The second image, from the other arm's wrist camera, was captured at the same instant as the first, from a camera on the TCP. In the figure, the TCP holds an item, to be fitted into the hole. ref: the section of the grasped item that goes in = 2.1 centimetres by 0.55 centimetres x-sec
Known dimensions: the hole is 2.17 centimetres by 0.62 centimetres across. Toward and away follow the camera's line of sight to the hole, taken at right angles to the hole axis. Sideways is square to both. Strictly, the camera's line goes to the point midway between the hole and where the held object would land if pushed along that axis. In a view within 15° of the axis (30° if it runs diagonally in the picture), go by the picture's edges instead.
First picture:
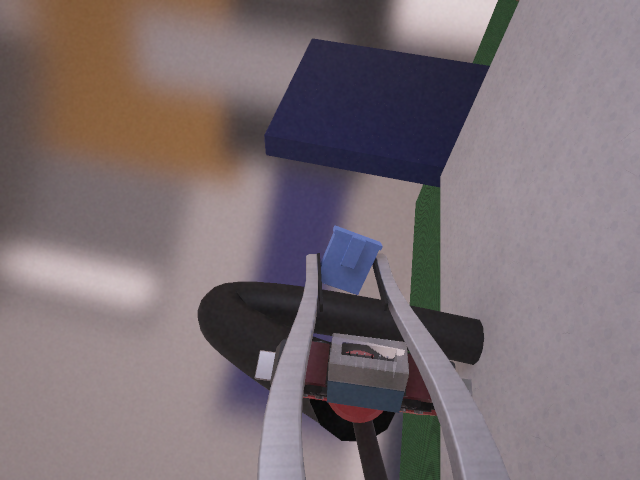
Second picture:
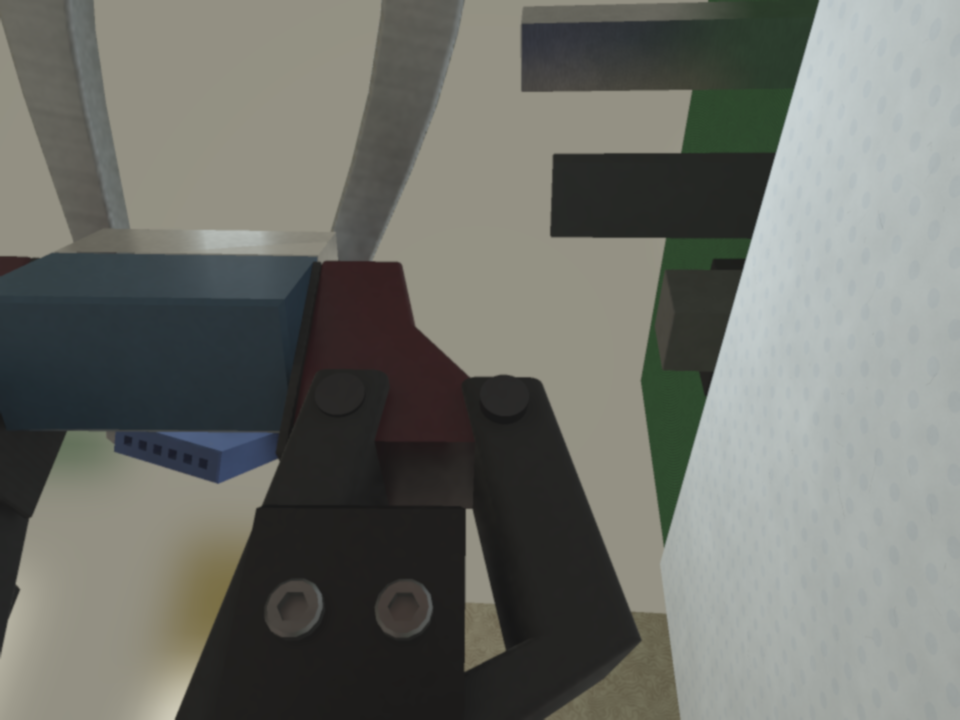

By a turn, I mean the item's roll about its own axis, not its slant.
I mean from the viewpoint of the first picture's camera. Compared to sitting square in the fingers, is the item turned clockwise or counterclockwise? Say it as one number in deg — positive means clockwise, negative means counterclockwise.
1
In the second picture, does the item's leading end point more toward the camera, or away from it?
toward
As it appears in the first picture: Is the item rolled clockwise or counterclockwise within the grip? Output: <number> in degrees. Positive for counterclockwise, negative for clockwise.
-1
